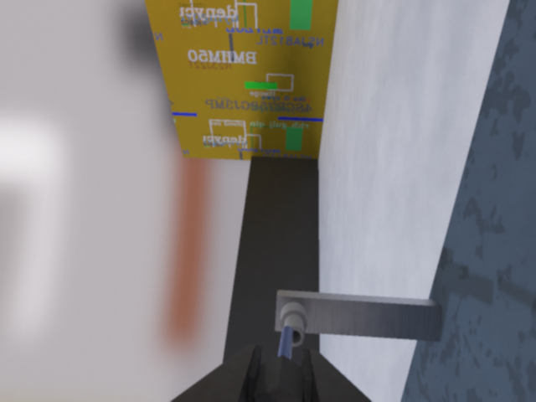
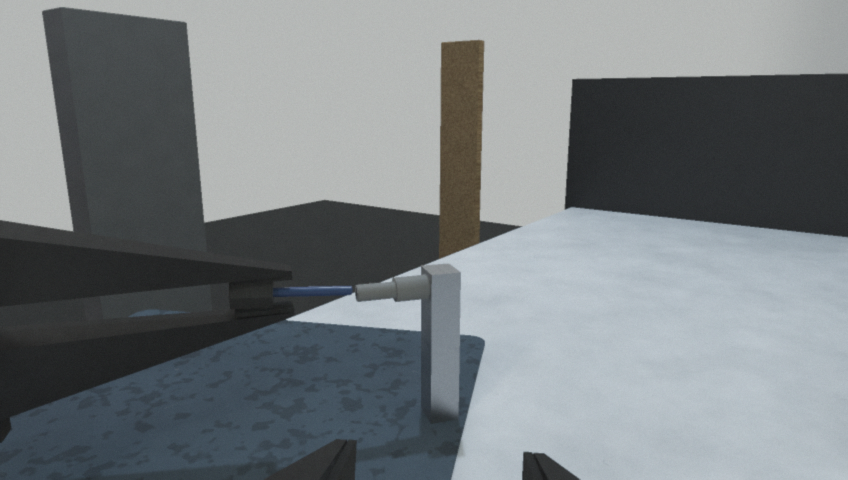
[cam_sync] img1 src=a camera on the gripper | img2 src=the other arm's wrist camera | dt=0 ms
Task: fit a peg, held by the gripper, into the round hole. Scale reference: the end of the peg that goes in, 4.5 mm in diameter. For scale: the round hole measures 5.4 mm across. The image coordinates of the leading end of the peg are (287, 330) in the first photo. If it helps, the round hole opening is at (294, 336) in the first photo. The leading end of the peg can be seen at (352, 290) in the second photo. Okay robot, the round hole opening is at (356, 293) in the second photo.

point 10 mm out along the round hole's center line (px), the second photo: (336, 295)
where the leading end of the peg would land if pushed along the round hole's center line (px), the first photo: (287, 328)
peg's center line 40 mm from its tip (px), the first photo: (281, 381)
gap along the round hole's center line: 3 mm

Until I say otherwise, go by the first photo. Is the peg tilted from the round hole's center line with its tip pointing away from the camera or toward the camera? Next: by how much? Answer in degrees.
toward, 5.9 deg

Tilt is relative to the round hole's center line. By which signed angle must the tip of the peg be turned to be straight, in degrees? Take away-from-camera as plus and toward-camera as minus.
+5.9°
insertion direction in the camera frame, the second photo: [0.95, -0.07, 0.30]
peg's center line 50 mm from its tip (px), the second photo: (244, 292)
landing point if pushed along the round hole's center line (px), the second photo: (357, 289)
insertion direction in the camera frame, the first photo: [0.04, 0.02, 1.00]
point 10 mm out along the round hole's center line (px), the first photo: (294, 344)

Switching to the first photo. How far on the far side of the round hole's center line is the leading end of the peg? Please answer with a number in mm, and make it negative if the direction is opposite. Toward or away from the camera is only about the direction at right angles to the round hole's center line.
-3

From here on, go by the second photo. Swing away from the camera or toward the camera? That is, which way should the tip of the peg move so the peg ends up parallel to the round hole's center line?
away

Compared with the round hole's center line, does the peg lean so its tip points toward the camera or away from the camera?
toward
